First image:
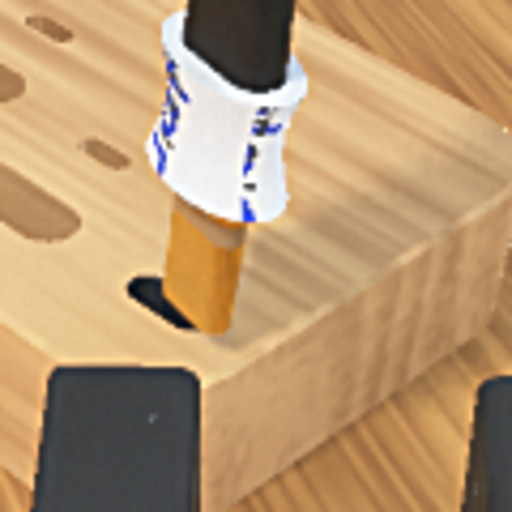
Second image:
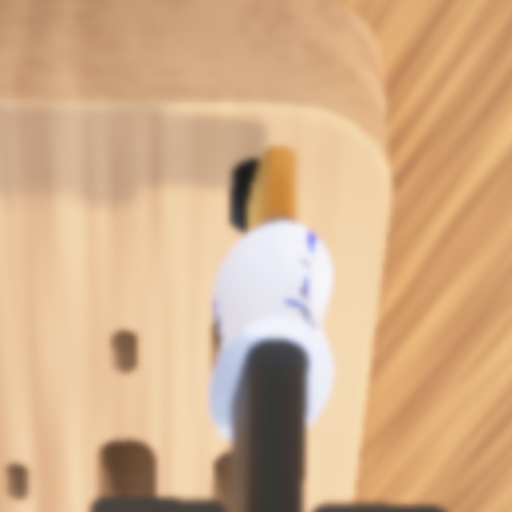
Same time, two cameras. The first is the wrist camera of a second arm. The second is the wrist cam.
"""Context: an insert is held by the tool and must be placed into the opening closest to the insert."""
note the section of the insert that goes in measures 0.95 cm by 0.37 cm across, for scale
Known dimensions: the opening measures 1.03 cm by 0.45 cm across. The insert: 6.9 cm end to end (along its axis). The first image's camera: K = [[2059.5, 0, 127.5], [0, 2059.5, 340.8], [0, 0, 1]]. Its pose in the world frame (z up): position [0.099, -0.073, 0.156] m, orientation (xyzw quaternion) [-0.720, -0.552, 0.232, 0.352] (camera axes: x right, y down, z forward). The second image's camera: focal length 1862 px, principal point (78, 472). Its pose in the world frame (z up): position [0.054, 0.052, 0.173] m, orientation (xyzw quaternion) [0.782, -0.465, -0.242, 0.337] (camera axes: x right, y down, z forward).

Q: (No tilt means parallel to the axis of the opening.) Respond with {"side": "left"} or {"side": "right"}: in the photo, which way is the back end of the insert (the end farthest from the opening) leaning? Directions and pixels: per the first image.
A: {"side": "right"}

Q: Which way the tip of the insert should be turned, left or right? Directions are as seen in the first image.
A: It should be turned to the right.

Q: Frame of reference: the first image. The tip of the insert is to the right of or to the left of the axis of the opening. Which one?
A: right

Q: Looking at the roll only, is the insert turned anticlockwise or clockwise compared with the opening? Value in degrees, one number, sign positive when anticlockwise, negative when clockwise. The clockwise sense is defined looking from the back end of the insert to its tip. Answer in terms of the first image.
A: -10

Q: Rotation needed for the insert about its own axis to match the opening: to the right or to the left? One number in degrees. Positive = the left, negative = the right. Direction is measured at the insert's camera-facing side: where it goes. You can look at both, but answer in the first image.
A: -10

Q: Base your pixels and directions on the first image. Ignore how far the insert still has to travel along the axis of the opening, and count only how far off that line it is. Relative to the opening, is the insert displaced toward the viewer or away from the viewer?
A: Toward the viewer

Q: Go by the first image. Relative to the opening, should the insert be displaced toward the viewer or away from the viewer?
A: Away from the viewer

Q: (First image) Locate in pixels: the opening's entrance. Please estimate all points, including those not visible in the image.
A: (168, 302)

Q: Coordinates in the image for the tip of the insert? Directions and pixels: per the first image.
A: (196, 307)

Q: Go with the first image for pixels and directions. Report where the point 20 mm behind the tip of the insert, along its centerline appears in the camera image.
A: (220, 147)

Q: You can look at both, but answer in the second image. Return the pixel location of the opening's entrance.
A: (252, 197)

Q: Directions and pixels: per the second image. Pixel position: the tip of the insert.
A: (272, 180)

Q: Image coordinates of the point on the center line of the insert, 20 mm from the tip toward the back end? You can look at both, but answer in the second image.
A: (270, 310)

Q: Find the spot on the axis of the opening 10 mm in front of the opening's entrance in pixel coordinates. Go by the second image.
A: (251, 261)

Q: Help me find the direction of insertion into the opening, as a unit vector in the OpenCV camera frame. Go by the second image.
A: [0.07, -0.75, 0.66]

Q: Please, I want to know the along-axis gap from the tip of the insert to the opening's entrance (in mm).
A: 3.7 mm

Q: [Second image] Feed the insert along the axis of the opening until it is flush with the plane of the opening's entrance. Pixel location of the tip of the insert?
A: (272, 157)

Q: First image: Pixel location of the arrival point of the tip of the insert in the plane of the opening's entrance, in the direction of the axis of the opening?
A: (193, 335)
